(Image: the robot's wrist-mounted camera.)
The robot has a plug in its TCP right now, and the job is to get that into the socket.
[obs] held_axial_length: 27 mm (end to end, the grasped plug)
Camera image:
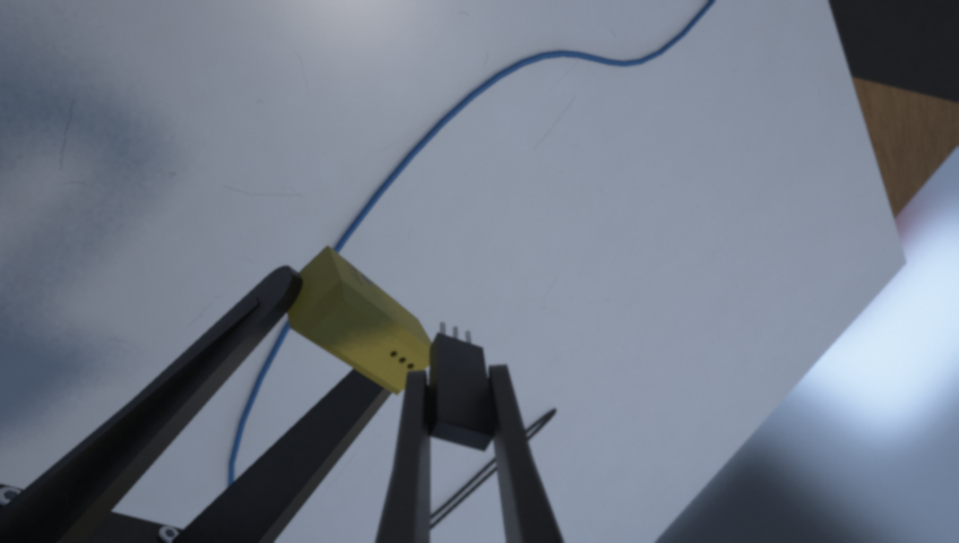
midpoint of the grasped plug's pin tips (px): (455, 328)
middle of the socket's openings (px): (402, 360)
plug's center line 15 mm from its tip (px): (458, 381)
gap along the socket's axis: 3 mm
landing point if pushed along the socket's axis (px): (448, 319)
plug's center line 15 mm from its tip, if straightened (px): (491, 380)

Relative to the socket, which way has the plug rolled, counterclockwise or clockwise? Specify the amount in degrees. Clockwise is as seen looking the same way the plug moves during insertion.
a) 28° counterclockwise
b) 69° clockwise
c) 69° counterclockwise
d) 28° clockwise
a

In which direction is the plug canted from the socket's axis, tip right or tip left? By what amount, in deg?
right, 18°

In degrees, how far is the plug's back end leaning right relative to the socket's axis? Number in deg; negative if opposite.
-18

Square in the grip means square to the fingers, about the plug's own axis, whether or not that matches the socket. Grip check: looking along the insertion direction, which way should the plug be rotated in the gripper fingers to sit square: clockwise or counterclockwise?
Counterclockwise

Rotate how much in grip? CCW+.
+27°

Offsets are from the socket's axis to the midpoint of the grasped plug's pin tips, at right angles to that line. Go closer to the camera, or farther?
Farther.

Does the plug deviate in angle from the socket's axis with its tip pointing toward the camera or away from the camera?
away

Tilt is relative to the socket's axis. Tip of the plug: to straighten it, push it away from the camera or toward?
Toward

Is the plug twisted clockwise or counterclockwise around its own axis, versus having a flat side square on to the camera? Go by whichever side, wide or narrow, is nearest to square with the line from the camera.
clockwise
